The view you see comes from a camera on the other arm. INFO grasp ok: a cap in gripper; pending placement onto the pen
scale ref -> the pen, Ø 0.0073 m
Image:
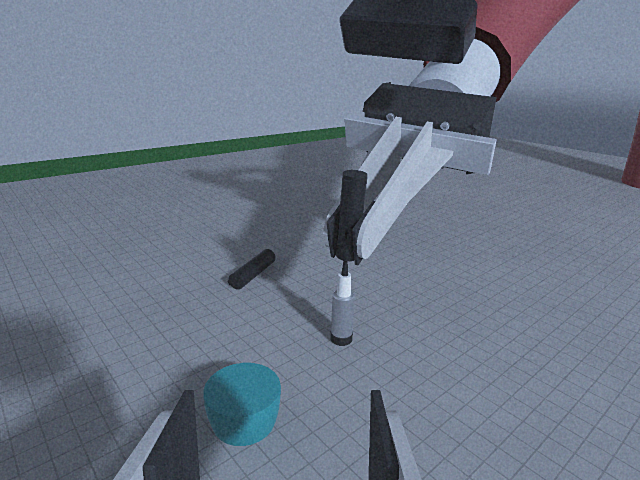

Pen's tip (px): [345, 261]
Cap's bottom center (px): [347, 256]
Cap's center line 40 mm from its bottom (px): [354, 180]
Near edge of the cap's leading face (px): [346, 261]
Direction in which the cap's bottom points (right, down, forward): [-0.06, 0.89, 0.45]
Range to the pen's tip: 22.0 cm
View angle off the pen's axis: 64°
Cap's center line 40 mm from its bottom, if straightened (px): [351, 178]
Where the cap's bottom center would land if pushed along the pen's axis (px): [346, 260]
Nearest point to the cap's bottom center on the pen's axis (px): [345, 257]
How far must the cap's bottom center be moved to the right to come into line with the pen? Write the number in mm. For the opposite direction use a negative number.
-0.7
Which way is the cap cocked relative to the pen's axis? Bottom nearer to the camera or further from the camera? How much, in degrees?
Further, 3°
